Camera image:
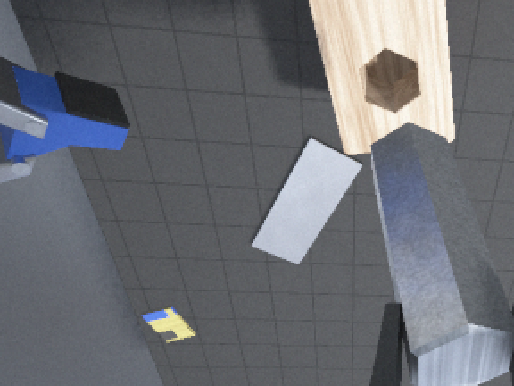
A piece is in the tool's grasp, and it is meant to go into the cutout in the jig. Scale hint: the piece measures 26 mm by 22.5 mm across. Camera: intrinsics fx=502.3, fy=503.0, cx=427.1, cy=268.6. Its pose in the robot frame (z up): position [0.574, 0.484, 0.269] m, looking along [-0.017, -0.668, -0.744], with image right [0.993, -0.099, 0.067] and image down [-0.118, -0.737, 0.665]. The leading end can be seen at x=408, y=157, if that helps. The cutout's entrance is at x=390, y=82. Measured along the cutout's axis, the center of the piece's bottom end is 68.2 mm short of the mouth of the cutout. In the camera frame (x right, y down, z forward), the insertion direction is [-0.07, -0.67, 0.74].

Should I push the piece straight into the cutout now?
Not yet. Tilt the piece's rear end 7° left and 6° towards the camera, pivoting on its leading end. Roll it 5° counterclockwise, as seen from its rear end. Shift the piece 5.0 mm left and 3.7 mm away from the camera. Then push it straight in.
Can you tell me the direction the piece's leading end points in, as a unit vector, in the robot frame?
[-0.11, 0.12, -0.99]
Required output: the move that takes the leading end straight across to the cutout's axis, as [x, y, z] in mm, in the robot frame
[-5.3, -3.2, 0.0]
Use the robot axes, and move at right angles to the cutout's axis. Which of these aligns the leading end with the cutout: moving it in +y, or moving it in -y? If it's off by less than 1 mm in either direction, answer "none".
-y
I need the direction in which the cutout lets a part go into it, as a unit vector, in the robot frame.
[0.00, 0.00, -1.00]
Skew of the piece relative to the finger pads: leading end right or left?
left
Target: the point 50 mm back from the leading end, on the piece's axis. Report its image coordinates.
x=442, y=280
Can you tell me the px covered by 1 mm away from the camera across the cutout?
2.4
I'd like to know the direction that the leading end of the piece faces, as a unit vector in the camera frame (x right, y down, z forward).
[-0.19, -0.73, 0.65]
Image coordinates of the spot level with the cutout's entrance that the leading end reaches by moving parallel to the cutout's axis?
x=401, y=72
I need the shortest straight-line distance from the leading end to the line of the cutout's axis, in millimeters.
6.2 mm
